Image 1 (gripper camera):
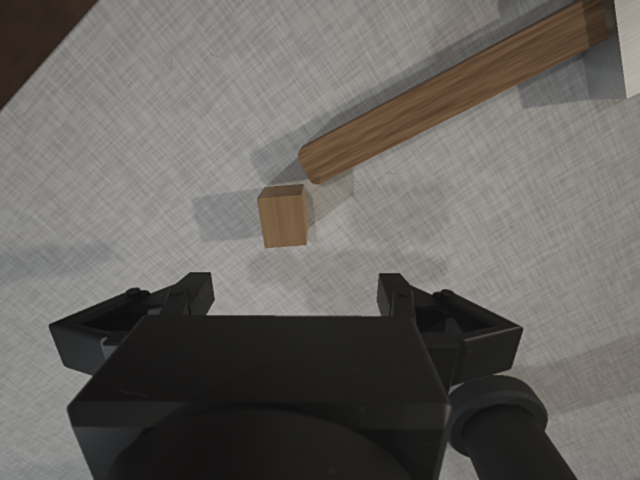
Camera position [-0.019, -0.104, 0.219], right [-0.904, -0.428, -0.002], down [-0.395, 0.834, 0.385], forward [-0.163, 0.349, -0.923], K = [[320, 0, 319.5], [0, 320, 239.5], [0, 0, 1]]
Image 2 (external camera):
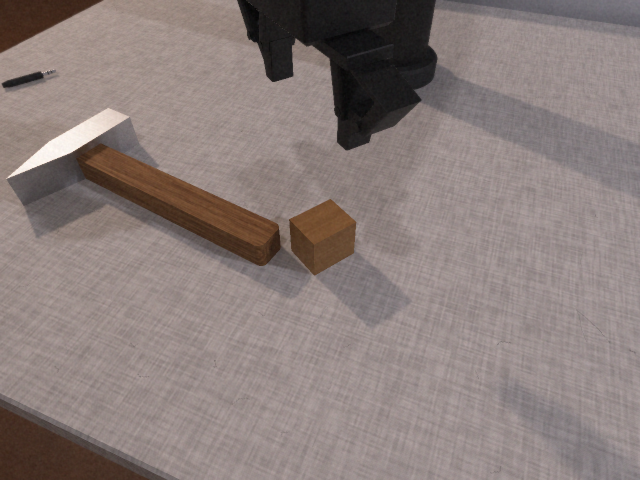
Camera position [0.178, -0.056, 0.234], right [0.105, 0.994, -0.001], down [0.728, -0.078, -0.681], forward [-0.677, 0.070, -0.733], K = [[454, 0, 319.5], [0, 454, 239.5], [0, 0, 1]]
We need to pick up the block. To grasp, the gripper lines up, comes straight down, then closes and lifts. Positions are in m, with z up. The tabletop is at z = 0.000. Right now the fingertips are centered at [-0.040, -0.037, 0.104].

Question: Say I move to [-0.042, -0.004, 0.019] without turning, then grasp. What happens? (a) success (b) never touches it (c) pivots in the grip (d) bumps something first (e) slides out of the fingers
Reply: b

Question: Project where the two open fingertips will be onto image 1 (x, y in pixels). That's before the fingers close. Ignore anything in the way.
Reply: [239, 261] and [337, 261]

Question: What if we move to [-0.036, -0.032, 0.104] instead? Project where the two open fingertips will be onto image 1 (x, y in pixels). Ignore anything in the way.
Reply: [200, 292] and [363, 293]

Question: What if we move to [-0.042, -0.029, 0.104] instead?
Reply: [213, 303] and [373, 304]
